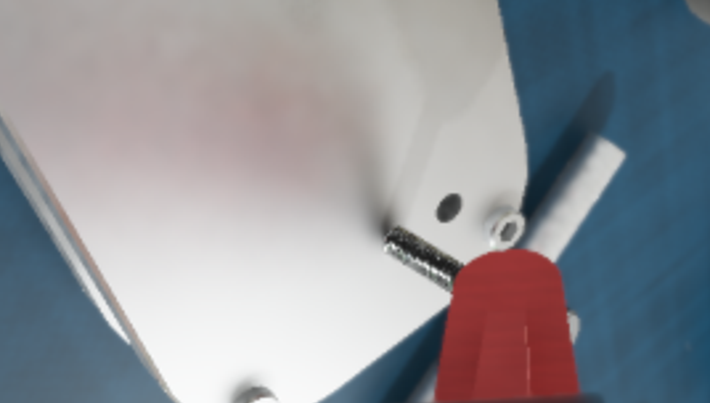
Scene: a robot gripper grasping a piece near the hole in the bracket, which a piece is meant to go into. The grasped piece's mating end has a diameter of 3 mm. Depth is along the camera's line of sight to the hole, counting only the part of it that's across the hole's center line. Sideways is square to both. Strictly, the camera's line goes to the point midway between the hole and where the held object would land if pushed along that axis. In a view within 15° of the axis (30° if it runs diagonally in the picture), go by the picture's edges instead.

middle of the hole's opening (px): (449, 208)
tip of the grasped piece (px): (393, 239)
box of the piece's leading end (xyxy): [381, 225, 404, 253]
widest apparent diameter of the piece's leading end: 32 px
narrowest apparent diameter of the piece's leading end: 17 px
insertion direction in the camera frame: [-0.65, -0.41, 0.63]
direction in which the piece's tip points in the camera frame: [-0.78, -0.40, 0.47]
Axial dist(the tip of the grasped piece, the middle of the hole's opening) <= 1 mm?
yes
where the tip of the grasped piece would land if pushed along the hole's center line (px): (390, 237)
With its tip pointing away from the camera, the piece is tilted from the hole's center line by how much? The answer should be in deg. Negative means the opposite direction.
-10
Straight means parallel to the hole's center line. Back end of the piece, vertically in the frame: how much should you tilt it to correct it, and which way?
6°, down
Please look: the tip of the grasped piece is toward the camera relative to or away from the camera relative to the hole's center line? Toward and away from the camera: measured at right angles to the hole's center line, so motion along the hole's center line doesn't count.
toward
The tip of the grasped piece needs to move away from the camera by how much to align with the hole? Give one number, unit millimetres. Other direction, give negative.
4
